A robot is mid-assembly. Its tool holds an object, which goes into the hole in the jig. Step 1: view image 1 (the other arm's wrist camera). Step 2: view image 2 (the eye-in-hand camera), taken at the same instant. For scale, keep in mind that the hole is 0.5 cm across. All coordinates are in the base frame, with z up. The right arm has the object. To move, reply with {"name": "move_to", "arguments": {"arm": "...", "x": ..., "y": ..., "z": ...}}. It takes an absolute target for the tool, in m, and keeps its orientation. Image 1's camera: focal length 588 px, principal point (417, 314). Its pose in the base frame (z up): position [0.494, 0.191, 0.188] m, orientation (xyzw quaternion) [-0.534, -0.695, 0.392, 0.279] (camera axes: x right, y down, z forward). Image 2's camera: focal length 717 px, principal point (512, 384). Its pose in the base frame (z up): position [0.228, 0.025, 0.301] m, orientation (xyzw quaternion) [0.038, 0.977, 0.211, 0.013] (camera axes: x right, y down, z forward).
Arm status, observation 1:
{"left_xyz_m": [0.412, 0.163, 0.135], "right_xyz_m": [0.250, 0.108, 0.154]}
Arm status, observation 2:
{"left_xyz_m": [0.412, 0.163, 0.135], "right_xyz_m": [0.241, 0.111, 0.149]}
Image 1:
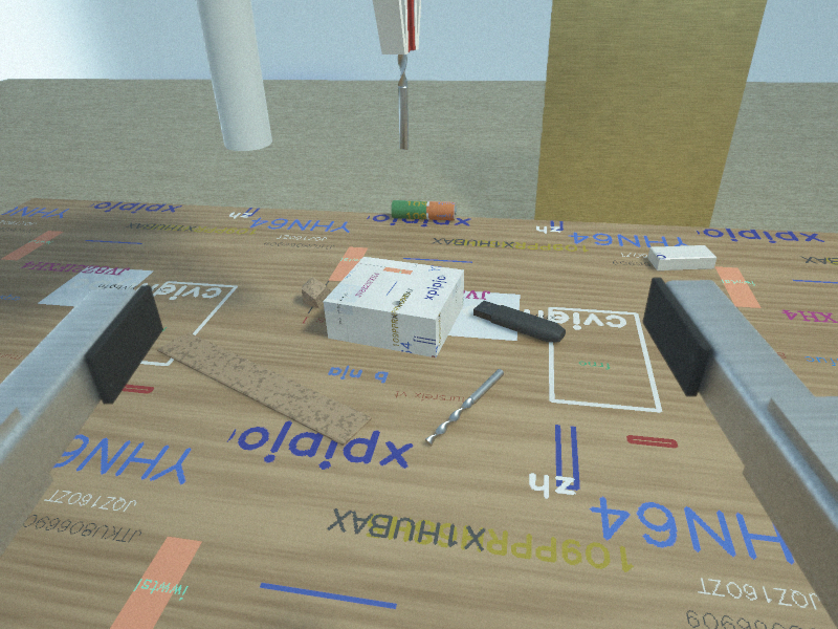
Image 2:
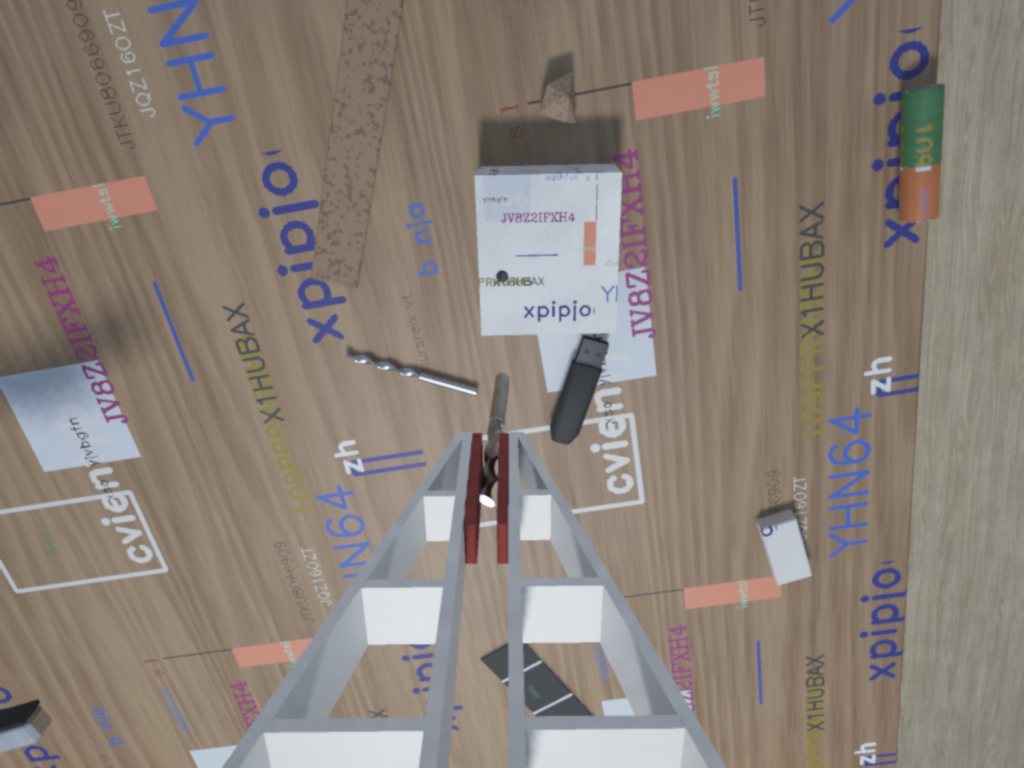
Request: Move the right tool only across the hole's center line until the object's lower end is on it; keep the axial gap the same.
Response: {"name": "move_to", "arguments": {"arm": "right", "x": 0.242, "y": 0.103, "z": 0.149}}
